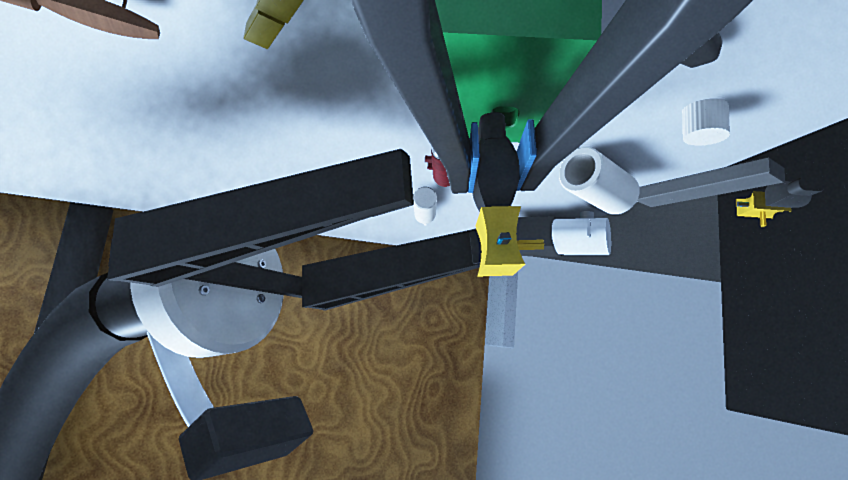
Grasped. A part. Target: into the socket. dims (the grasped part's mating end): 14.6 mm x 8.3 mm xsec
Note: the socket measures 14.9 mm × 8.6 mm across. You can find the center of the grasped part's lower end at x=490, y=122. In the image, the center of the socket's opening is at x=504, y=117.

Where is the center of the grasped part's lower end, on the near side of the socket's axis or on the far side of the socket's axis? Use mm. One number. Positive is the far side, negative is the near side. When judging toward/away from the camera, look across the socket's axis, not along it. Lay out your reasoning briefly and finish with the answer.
Leading end at x=490, y=122, socket at x=504, y=117
Gap along the axis ≈ 2.8 mm
Pushed straight in, it lands at x=491, y=114
Its miss has a component of 2.5 px to the near side
Scale that way ≈ 1.41 px/mm
Offset = 2.5 / 1.41 = 1.8 mm
=> -1.8
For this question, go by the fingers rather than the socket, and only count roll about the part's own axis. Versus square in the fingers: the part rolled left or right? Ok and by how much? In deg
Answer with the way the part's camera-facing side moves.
1 deg right
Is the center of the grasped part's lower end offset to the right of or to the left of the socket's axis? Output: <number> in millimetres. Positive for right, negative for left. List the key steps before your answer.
Leading end at x=490, y=122, socket at x=504, y=117
Gap along the axis ≈ 2.8 mm
Pushed straight in, it lands at x=491, y=114
Its miss has a component of 12.9 px left
Scale that way ≈ 2.97 px/mm
Offset = 12.9 / 2.97 = 4.3 mm
=> -4.3
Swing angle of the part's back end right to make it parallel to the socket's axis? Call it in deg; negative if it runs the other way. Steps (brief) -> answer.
Leading end at x=490, y=122
50 mm back along its center line: x=499, y=268
If it were straight, that would be at x=480, y=268
The difference has a component of 19.1 px right
At about 3.21 px/mm, that's 19.1 / 3.21 = 6.0 mm
Its back end leans asin(6.0 / 50) = 7° that way, so its leading end points left
=> -7
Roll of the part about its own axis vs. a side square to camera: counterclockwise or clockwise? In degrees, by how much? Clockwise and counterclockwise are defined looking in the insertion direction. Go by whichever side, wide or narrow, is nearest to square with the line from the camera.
8 deg clockwise
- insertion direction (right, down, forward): [0.10, -0.97, 0.21]
